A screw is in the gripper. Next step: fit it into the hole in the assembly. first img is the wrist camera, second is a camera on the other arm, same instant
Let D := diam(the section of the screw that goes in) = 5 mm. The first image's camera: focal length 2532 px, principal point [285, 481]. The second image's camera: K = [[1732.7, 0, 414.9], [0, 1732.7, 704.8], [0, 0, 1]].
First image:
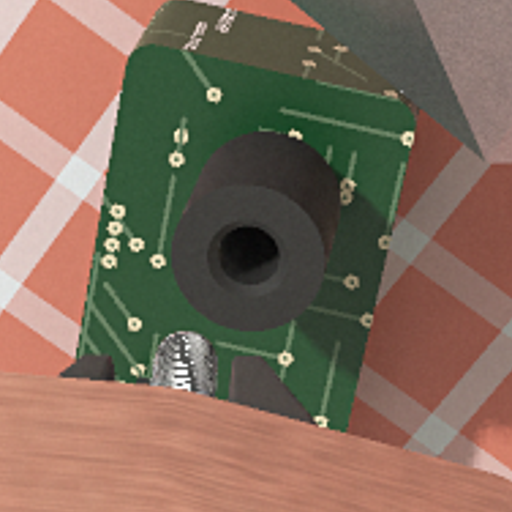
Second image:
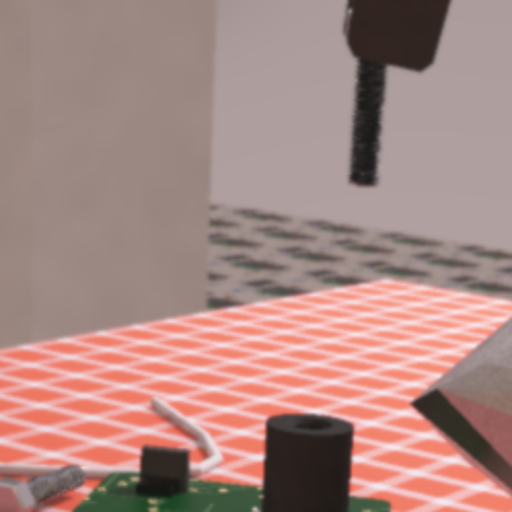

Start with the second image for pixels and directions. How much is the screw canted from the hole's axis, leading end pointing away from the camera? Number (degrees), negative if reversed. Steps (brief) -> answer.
If it were straight, the screw would be seen about 84° from end-on
It's seen about 78° from end-on
Its back end leans 84 - 78 = 6° towards the camera, so its leading end points away from the camera
Answer: 6
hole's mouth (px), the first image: [247, 259]
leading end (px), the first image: [186, 359]
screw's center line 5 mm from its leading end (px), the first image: [183, 385]
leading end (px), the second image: [363, 184]
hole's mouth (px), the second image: [310, 423]
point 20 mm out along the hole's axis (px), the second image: [317, 297]
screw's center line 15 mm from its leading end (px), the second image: [370, 80]
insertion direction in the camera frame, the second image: [-0.08, 0.92, 0.38]
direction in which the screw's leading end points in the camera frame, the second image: [-0.09, 0.88, 0.48]
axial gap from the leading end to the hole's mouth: 37.5 mm
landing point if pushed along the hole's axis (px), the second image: [346, 425]
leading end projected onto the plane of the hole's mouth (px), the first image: [248, 198]
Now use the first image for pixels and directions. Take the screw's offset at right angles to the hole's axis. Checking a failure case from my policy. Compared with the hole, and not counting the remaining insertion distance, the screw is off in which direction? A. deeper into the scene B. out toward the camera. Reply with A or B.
B
